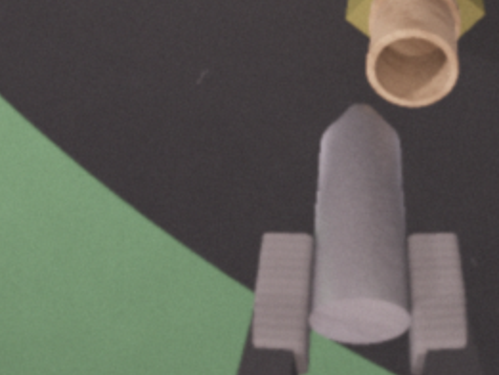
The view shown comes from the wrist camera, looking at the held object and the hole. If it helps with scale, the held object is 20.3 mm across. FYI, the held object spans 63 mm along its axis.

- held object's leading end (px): [360, 114]
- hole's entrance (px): [412, 70]
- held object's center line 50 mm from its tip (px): [360, 268]
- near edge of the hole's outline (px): [416, 37]
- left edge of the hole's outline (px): [374, 65]
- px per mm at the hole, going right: 3.3
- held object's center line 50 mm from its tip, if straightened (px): [335, 256]
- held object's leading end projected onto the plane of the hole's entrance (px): [368, 70]

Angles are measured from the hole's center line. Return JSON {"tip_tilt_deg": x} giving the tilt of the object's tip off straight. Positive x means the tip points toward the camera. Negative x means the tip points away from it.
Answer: {"tip_tilt_deg": 4.3}

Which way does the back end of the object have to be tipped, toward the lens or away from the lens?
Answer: Toward the lens

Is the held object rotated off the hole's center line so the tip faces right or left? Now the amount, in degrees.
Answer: left, 6.1°

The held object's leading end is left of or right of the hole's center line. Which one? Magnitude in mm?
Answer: left, 13.4 mm

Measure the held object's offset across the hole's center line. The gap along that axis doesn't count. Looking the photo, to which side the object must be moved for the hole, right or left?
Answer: Right
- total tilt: 7.4°
